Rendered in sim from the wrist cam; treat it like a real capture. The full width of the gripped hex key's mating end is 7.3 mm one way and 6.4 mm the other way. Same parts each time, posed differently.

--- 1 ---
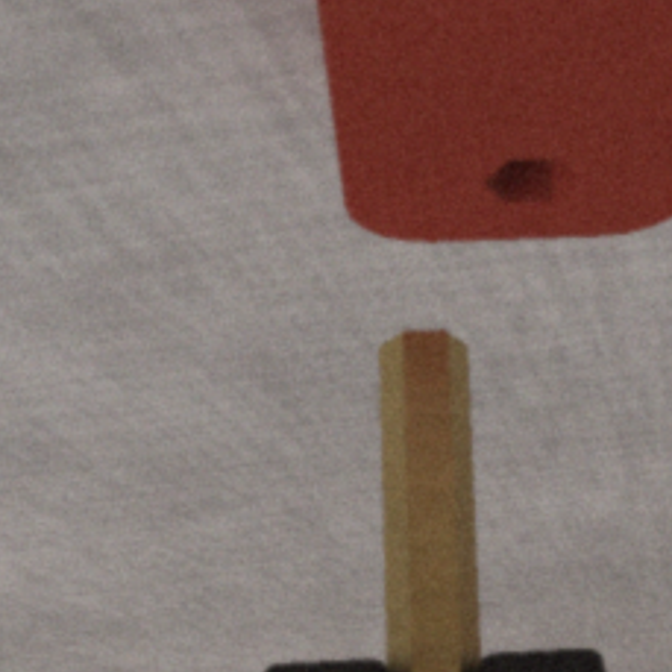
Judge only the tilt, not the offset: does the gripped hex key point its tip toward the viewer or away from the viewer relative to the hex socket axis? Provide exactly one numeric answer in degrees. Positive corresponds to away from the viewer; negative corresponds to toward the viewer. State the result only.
-3
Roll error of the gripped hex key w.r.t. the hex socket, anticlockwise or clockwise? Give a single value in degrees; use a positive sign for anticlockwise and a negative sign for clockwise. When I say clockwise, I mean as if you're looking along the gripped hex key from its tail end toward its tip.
-3
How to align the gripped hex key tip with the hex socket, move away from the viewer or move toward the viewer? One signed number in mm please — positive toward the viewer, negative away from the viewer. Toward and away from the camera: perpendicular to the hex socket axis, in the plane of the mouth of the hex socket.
5
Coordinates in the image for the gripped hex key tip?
[423, 341]
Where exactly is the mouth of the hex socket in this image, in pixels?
[532, 181]
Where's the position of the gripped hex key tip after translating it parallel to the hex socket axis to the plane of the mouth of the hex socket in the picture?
[418, 218]
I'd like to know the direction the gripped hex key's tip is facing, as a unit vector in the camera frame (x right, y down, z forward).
[-0.04, -0.96, 0.28]

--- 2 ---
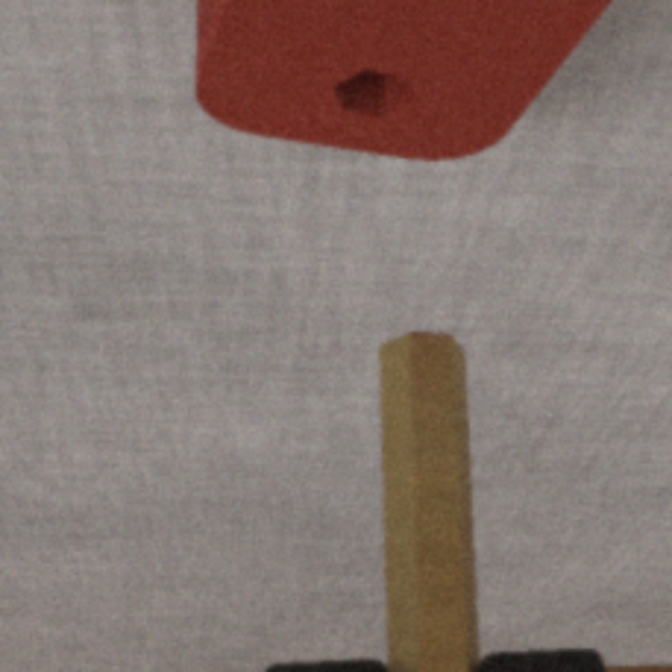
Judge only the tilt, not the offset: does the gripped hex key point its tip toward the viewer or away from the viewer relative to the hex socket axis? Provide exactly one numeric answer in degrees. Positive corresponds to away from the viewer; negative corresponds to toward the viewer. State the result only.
0
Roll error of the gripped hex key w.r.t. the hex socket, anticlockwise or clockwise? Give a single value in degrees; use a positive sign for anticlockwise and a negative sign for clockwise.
7
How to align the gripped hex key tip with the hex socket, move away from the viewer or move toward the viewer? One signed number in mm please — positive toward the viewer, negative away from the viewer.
-2
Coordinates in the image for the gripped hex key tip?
[422, 344]
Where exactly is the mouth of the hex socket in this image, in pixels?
[375, 94]
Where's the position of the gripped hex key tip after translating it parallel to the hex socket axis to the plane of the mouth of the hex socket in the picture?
[412, 81]
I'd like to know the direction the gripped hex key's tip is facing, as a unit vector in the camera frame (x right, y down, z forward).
[-0.05, -0.95, 0.31]

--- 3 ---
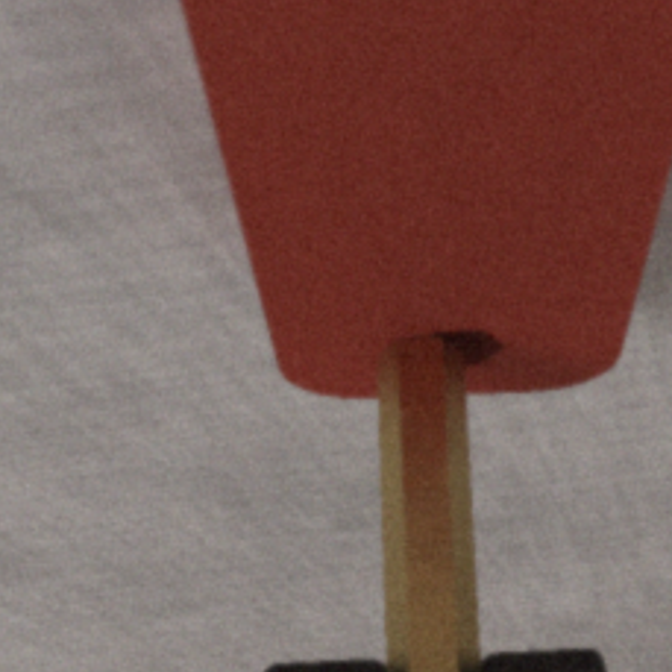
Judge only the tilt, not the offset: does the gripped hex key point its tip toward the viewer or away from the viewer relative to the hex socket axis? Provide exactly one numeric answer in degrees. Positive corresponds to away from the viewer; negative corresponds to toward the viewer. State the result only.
0
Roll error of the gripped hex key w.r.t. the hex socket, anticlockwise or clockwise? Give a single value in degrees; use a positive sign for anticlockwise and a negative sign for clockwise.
0
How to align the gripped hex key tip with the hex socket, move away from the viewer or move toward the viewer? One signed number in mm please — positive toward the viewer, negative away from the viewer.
0
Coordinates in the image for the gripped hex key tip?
[420, 350]
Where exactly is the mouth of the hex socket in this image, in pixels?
[459, 348]
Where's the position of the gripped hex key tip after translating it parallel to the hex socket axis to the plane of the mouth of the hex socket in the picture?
[420, 348]
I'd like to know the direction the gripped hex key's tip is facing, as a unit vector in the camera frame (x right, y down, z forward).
[-0.06, -0.93, 0.36]

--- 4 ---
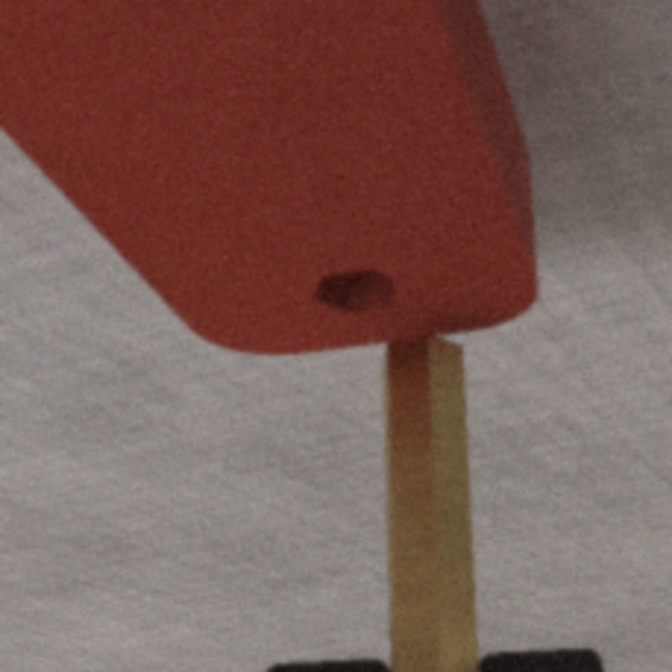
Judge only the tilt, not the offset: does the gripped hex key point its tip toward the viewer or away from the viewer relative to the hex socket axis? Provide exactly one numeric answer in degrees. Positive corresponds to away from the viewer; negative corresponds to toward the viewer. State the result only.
0
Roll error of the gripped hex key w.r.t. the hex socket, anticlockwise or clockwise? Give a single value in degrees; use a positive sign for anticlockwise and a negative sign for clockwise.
9
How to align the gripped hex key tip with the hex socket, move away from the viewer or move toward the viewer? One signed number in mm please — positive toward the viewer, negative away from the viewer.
6
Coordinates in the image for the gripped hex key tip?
[422, 350]
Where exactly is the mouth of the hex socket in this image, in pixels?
[360, 292]
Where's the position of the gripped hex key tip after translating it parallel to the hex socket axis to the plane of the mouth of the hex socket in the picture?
[421, 324]
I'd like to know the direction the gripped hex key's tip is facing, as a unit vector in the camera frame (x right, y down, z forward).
[-0.05, -0.93, 0.36]

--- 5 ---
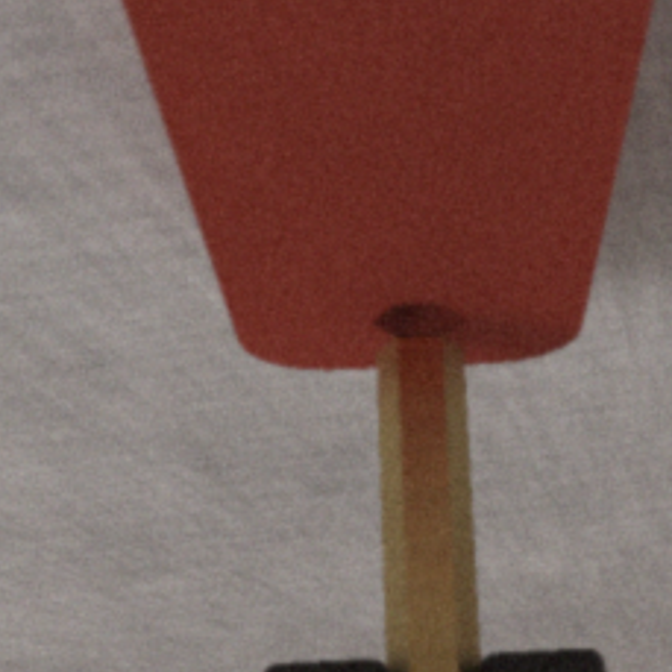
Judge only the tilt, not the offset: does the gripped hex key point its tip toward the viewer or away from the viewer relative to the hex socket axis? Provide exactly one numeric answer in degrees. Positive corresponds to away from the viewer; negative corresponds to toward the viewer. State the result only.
0
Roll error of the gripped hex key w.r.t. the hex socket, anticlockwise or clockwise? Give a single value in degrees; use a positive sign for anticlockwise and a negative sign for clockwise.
0
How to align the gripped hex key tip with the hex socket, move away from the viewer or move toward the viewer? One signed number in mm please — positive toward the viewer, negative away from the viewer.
0
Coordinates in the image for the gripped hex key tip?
[420, 346]
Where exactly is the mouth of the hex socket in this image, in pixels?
[418, 321]
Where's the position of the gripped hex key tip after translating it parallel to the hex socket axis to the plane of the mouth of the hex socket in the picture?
[418, 321]
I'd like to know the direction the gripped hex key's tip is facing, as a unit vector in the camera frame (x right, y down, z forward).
[-0.06, -0.94, 0.33]

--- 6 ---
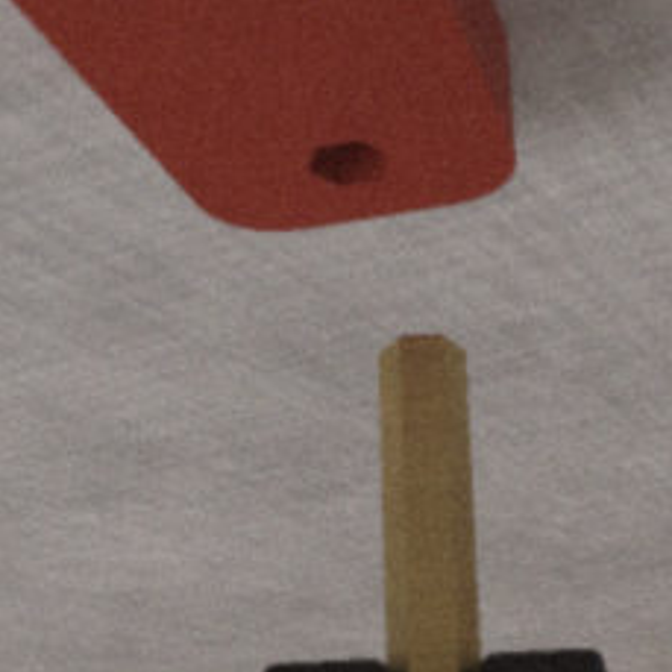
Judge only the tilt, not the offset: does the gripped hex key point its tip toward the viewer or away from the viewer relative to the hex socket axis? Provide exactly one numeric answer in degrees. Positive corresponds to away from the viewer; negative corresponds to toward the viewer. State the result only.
1
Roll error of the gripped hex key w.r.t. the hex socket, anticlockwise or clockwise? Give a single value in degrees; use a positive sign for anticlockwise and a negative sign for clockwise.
-15
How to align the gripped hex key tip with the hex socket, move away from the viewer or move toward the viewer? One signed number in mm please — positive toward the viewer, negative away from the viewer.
1
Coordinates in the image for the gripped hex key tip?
[421, 347]
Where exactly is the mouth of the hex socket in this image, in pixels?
[350, 163]
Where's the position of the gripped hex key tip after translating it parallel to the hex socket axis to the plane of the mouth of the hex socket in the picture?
[413, 166]
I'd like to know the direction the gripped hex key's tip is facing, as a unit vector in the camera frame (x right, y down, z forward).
[-0.05, -0.94, 0.34]

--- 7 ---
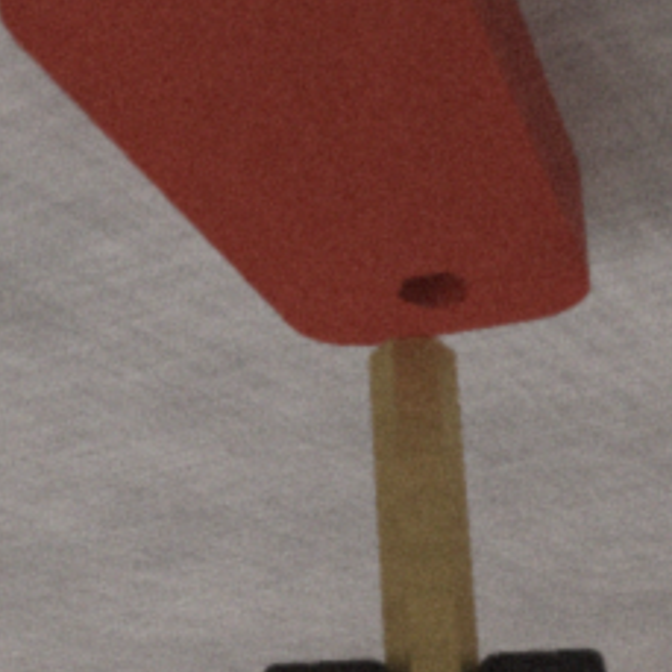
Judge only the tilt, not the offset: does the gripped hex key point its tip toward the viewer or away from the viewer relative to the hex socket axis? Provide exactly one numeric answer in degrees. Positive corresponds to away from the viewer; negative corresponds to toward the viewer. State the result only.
1
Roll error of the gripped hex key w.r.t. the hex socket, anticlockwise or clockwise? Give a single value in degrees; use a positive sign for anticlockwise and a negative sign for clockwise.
-19
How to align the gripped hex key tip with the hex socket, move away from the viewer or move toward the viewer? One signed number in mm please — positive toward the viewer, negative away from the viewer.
-11
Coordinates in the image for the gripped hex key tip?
[411, 348]
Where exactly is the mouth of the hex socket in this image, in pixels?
[436, 290]
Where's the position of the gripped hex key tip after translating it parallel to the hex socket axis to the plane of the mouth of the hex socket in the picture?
[406, 239]
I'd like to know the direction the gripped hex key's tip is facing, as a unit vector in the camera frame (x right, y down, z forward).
[-0.08, -0.94, 0.34]

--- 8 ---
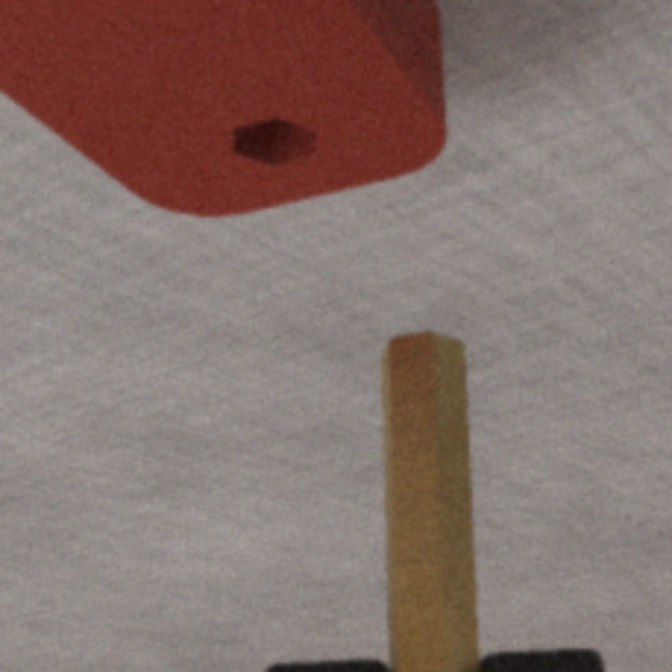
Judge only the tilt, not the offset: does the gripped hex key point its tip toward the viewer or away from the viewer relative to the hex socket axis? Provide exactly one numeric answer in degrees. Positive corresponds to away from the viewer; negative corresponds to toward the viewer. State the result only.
0
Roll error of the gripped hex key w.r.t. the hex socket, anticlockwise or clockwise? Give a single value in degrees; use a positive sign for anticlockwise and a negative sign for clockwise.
-4
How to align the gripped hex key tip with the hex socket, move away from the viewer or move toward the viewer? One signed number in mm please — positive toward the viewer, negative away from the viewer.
2
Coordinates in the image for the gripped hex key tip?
[422, 344]
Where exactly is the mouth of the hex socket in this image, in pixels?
[275, 142]
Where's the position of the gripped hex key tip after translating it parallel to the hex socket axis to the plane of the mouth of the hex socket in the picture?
[413, 154]
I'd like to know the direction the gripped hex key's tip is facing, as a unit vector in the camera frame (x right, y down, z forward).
[-0.05, -0.95, 0.31]
